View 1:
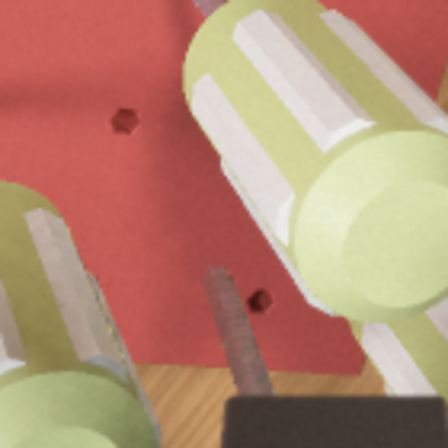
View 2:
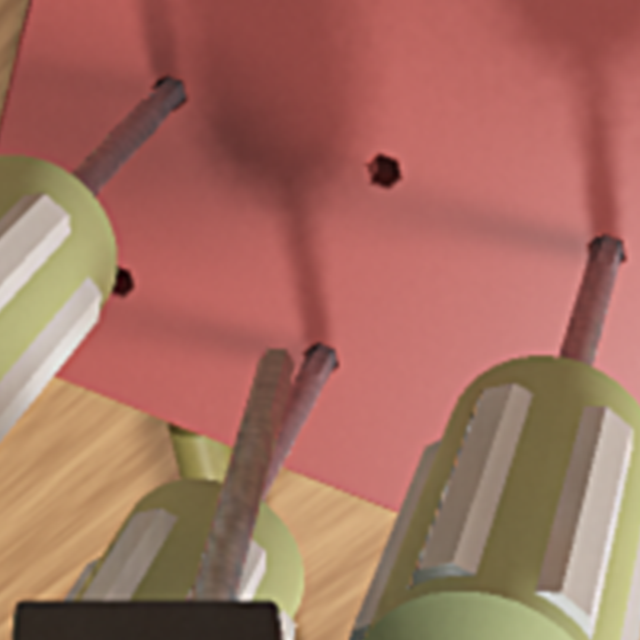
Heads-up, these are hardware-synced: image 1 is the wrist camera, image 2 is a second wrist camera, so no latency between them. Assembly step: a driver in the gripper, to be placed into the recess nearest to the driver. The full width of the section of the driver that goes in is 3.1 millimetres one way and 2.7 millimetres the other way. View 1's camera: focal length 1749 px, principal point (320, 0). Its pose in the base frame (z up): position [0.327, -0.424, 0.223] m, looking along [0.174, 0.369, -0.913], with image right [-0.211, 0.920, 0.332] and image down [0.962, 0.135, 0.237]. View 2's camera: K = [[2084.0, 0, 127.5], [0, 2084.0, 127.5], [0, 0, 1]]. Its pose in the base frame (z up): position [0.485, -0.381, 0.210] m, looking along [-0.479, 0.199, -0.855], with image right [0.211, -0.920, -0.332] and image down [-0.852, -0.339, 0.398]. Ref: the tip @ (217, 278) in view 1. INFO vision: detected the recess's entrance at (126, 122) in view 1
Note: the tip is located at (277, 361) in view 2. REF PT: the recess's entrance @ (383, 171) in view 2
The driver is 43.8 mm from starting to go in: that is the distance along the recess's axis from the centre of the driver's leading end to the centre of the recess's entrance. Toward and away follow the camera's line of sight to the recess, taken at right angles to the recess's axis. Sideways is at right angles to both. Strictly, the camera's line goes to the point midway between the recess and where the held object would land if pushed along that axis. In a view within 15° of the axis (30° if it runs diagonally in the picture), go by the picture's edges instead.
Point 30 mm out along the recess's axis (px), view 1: (185, 226)
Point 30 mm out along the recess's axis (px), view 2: (314, 287)

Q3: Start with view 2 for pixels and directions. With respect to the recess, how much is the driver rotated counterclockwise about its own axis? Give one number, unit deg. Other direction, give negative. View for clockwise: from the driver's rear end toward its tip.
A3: 15

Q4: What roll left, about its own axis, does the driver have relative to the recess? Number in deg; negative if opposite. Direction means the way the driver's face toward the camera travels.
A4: 15

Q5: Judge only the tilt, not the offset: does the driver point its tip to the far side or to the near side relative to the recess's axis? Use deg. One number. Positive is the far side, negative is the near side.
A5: 0
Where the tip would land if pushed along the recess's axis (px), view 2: (384, 179)
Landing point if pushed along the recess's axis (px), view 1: (124, 116)
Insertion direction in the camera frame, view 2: [0.31, -0.33, 0.89]

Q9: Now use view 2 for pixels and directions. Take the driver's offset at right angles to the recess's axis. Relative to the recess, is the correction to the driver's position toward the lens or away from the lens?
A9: Toward the lens

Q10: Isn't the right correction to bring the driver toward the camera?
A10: Yes
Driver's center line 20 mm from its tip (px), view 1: (248, 370)

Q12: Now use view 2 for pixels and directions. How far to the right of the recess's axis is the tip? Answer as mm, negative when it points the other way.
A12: 0.5

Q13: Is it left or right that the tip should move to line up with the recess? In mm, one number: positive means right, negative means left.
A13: -0.5

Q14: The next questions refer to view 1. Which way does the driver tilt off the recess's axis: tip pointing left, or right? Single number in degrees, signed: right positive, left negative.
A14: 5

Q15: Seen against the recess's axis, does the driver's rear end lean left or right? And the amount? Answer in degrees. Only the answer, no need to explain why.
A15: Left, 5 deg
